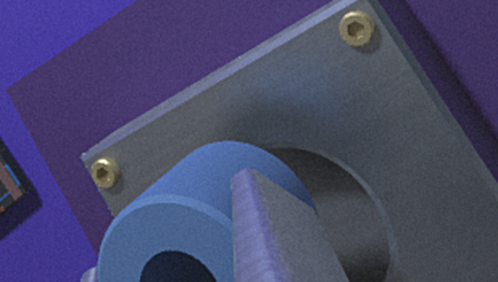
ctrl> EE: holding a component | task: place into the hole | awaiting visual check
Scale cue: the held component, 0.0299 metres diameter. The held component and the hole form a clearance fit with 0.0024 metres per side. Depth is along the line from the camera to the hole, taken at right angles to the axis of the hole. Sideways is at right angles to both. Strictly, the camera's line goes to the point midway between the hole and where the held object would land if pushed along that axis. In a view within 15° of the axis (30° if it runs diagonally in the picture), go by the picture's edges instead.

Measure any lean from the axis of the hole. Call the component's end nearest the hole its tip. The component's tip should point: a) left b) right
a
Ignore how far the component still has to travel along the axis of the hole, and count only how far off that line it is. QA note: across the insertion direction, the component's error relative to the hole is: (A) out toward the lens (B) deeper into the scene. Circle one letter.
A
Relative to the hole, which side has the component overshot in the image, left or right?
Left
